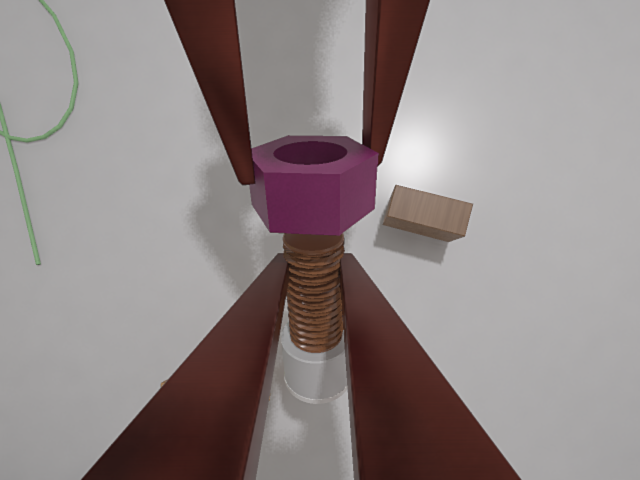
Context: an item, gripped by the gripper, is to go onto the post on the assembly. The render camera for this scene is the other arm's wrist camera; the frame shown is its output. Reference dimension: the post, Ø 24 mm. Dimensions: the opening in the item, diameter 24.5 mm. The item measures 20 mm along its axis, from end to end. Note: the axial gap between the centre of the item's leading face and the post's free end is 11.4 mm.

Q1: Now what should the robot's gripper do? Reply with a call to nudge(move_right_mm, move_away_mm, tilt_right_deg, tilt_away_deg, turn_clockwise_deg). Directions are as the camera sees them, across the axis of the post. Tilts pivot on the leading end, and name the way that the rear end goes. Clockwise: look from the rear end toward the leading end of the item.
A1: nudge(0.0, 0.0, 0, 0, 0)

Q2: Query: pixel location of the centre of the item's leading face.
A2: (312, 207)

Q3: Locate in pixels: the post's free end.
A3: (313, 235)

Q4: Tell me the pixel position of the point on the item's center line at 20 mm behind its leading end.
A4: (310, 153)

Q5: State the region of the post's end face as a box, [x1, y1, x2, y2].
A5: [284, 221, 342, 250]

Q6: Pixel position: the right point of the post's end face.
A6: (342, 234)

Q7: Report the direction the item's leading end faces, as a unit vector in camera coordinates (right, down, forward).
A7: [0.01, 0.86, 0.52]

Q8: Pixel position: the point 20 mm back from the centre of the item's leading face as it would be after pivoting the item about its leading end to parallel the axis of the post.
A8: (310, 153)

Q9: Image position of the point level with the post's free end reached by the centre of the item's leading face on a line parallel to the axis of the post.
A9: (313, 235)

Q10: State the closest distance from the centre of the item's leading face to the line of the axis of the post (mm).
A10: 0 mm
